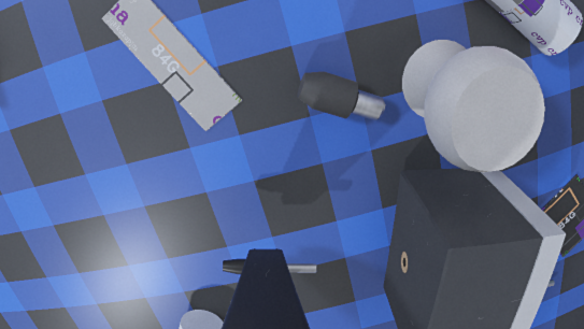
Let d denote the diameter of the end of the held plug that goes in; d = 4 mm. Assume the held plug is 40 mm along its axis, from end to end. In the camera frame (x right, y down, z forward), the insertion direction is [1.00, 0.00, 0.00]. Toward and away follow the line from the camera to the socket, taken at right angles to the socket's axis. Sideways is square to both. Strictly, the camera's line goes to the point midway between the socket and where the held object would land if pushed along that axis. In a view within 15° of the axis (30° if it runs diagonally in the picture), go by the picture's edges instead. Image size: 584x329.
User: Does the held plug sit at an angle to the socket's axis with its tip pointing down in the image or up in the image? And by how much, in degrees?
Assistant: 2 degrees down

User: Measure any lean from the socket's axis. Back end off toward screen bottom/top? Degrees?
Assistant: Toward screen top, 2°
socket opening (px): [404, 262]
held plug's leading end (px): [316, 268]
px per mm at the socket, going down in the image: 2.3
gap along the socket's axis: 39 mm
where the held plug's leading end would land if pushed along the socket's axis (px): [404, 263]
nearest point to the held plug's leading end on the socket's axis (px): [317, 266]
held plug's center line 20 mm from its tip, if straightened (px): [269, 269]
